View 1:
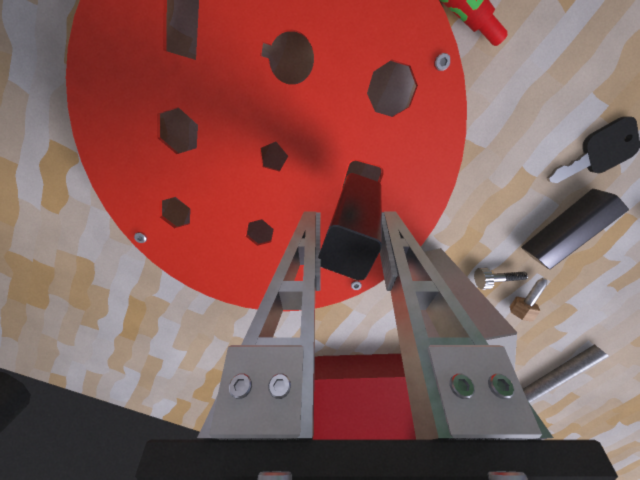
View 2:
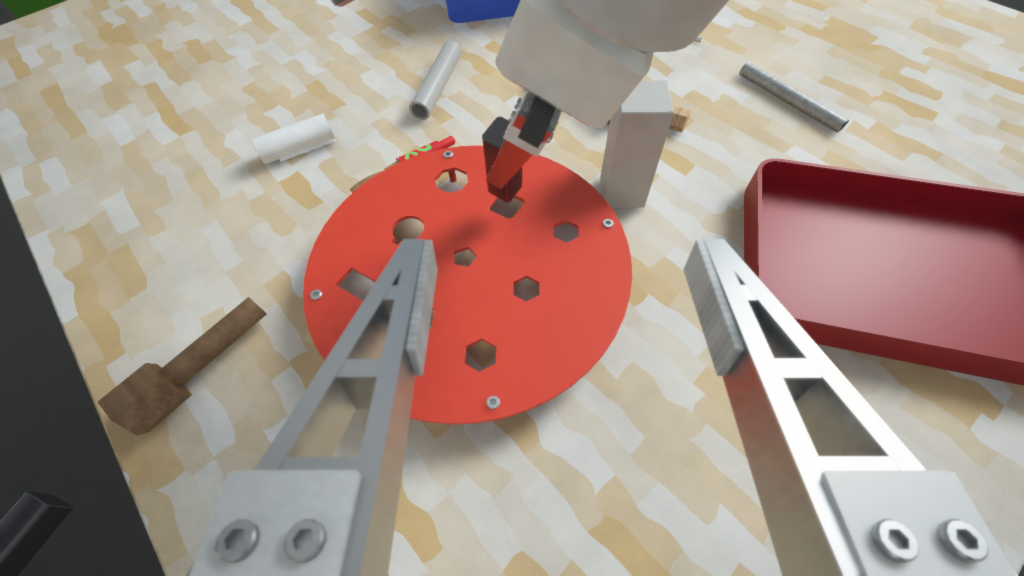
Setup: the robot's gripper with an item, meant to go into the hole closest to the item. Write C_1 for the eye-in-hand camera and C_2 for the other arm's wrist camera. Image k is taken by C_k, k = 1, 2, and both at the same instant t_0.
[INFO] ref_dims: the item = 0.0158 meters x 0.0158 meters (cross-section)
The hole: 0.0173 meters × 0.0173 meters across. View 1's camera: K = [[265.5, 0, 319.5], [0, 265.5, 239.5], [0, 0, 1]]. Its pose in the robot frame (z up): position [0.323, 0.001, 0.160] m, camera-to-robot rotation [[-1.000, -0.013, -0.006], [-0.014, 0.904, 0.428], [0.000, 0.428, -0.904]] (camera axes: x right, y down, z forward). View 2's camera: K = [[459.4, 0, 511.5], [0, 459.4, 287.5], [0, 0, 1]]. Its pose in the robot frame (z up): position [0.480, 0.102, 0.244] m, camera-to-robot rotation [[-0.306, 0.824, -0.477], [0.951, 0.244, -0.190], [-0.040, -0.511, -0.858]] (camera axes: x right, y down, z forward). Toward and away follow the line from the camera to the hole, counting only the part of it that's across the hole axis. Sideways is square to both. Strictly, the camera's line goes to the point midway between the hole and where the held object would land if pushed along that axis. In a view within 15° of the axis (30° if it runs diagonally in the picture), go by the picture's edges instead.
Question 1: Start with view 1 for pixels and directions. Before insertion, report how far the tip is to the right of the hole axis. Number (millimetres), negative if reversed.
-4
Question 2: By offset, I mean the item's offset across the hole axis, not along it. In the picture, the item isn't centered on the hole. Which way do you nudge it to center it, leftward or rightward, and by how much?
Rightward, 4 mm
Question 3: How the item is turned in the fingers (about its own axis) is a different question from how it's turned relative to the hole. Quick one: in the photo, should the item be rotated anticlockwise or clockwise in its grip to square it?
It should be rotated anticlockwise in its grip.
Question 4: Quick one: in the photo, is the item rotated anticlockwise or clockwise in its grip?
It's rotated clockwise in its grip.
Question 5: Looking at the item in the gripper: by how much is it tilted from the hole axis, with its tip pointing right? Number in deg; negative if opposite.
+12
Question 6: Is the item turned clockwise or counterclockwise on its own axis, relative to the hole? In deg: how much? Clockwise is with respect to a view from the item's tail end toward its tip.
Clockwise, 2°
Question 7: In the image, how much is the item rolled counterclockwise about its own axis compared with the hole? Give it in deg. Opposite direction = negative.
-2
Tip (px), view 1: (359, 193)
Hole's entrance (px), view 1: (362, 180)
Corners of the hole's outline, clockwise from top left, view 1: (350, 159), (384, 168), (372, 200), (340, 192)
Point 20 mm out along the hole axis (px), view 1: (368, 191)
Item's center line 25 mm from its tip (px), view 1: (355, 217)
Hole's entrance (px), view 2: (506, 204)
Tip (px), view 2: (505, 187)
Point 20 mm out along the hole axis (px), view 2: (504, 181)
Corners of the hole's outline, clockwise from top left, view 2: (502, 190), (525, 200), (510, 219), (487, 208)
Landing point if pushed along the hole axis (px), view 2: (506, 209)
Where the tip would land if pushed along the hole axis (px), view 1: (354, 183)
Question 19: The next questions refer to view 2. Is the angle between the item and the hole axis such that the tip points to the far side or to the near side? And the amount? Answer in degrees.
Far side, 12°
